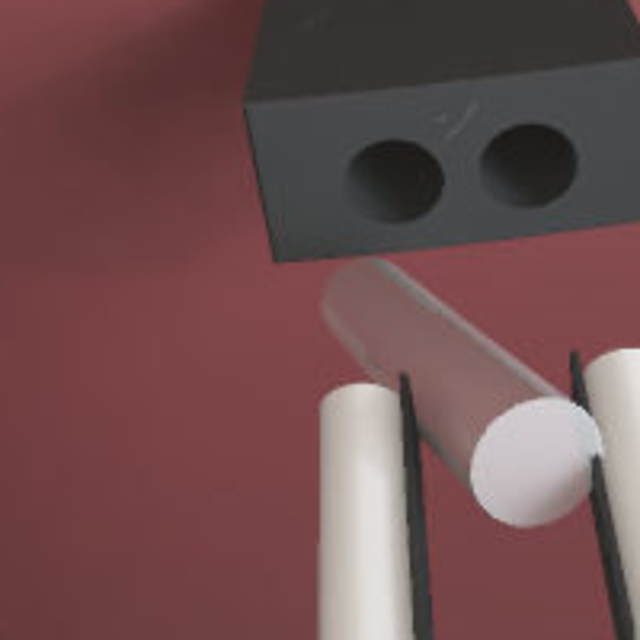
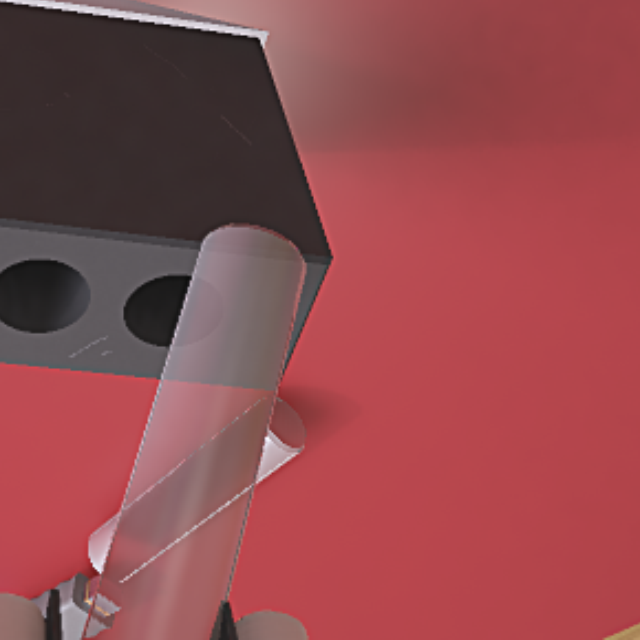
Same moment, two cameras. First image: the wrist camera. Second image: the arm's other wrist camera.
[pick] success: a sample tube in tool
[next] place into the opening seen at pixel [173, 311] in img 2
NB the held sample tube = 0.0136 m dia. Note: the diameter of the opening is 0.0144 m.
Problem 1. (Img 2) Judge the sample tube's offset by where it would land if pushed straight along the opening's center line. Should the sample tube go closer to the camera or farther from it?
Farther

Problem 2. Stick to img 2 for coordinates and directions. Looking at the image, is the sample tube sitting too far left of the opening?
No

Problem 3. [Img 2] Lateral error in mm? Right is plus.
12.4 mm

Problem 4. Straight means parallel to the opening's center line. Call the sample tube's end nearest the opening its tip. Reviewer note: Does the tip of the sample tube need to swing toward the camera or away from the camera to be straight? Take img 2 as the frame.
The tip needs to swing 11.8° away from the camera.

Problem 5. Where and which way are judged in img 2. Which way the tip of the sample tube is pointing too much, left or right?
It points too much to the right.
